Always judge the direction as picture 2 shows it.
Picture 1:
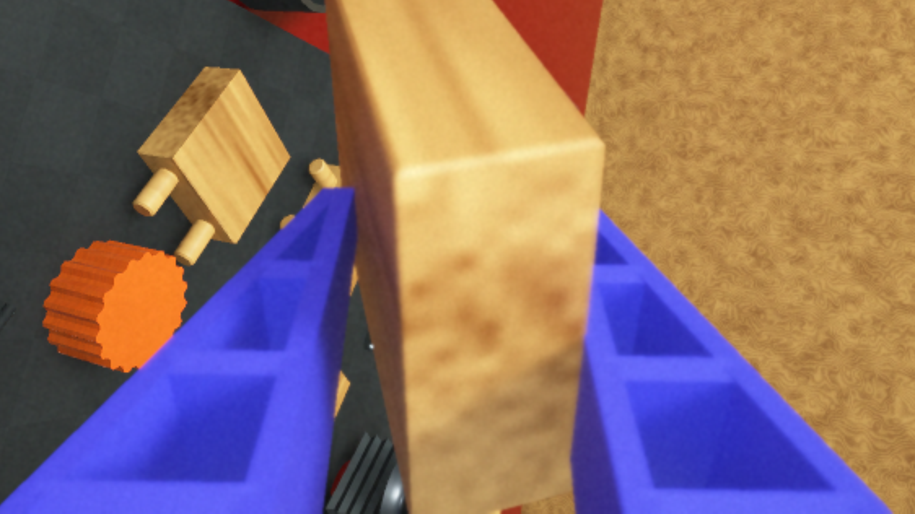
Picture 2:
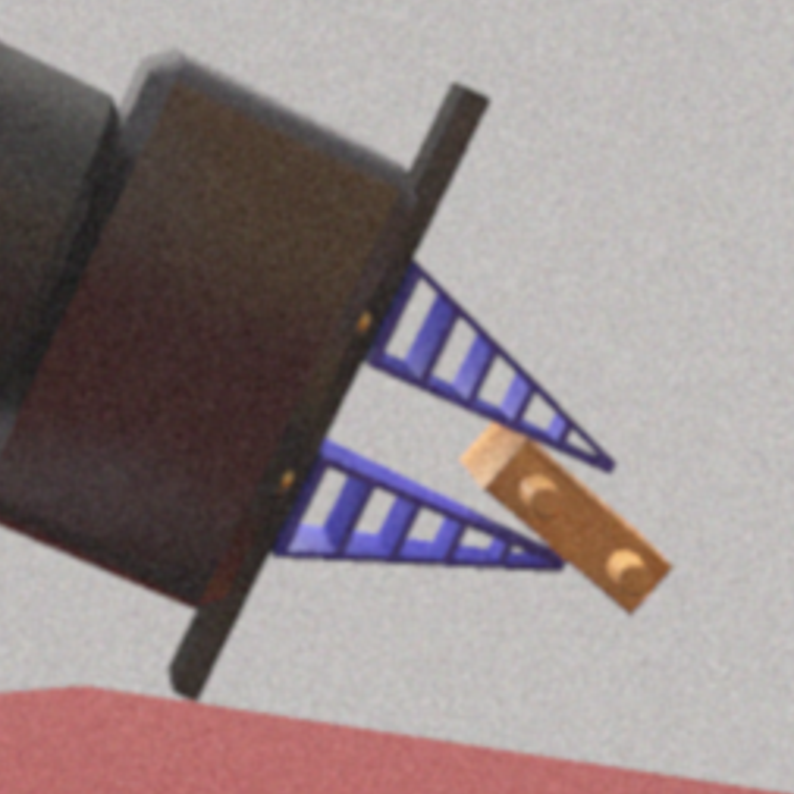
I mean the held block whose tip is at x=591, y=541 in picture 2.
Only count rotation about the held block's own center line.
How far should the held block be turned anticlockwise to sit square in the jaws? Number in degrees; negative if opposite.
15
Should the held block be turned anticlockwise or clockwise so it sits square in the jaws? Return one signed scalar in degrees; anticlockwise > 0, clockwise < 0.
15
